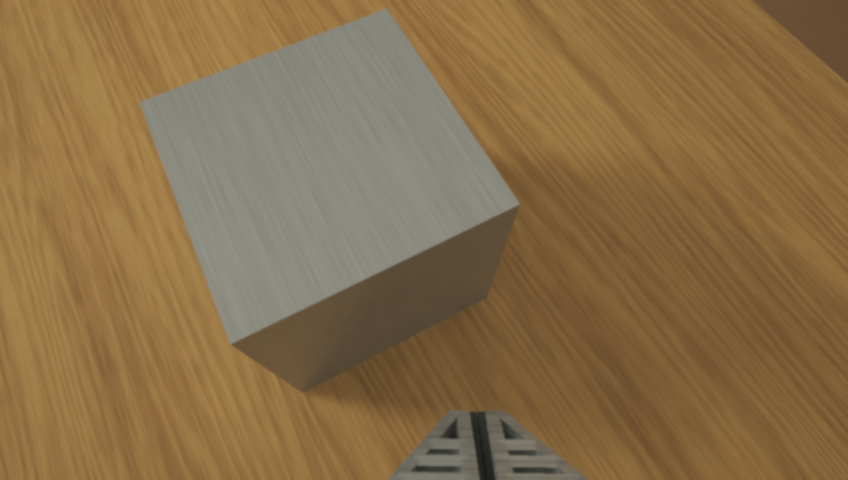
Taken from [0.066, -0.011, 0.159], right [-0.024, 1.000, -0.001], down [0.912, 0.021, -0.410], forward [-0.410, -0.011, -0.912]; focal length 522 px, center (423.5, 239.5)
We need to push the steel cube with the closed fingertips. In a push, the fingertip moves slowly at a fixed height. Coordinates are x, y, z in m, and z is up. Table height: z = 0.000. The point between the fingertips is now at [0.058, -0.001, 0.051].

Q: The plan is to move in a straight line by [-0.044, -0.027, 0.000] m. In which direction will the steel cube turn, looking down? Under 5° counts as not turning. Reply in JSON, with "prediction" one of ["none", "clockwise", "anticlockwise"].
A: {"prediction": "none"}

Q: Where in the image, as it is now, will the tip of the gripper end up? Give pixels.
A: [354, 222]

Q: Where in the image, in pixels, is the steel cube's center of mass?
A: [341, 215]

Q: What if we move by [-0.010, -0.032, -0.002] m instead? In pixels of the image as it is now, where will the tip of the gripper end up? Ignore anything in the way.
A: [318, 374]

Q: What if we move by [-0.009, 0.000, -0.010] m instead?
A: [471, 388]

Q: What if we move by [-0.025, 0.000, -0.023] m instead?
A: [466, 333]

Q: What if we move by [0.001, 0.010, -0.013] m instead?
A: [518, 439]

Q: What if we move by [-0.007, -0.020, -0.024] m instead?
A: [385, 404]
